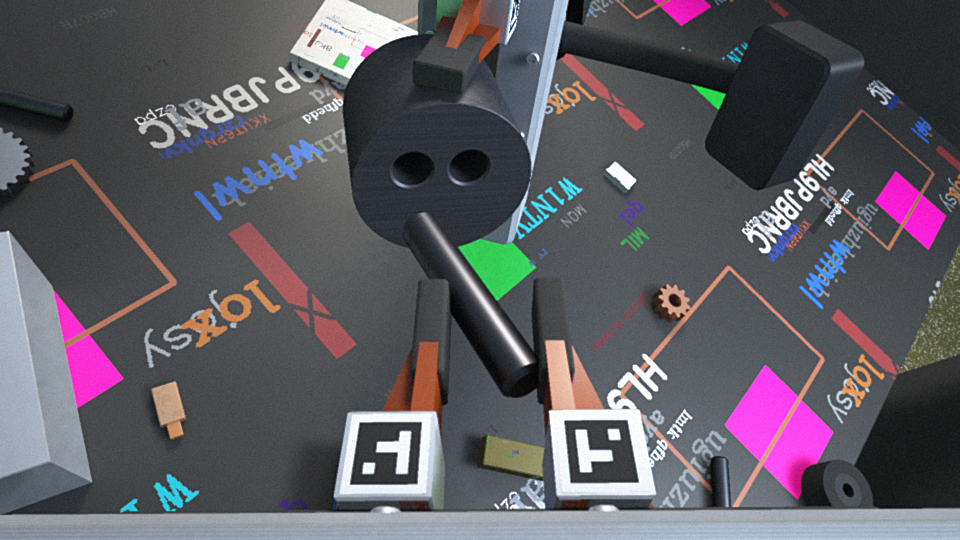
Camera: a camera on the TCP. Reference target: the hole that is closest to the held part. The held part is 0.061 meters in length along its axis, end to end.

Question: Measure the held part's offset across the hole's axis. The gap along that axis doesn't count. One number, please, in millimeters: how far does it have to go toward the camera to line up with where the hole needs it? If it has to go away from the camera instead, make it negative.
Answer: +3.2 mm
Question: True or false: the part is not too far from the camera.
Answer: False
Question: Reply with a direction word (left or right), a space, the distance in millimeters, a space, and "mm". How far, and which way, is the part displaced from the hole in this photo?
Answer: left 2.0 mm
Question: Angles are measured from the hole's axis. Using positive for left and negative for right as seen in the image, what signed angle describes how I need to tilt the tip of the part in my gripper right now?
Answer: -15°
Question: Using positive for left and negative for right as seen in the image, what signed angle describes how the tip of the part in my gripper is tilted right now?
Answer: 15°
